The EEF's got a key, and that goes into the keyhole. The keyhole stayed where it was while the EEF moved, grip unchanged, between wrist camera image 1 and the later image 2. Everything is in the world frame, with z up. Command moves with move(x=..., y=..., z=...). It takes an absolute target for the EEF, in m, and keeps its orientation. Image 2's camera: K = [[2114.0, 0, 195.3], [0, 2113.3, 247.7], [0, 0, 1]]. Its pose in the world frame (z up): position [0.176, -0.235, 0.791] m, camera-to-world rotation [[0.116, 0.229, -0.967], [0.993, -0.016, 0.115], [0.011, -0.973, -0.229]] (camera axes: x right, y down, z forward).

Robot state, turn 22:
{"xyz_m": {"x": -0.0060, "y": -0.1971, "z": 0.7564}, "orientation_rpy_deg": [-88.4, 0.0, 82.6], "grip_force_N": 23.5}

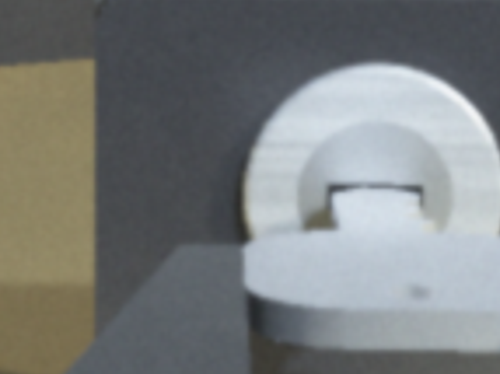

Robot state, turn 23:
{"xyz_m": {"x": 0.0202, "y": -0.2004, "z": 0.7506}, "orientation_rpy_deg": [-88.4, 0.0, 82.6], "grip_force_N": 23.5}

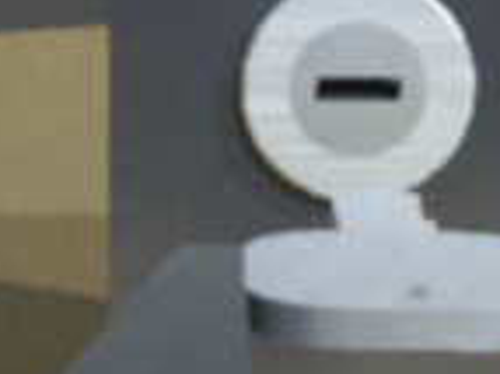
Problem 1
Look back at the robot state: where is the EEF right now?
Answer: {"x": 0.0202, "y": -0.2004, "z": 0.7506}

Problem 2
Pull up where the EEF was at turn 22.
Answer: {"x": -0.0060, "y": -0.1971, "z": 0.7564}
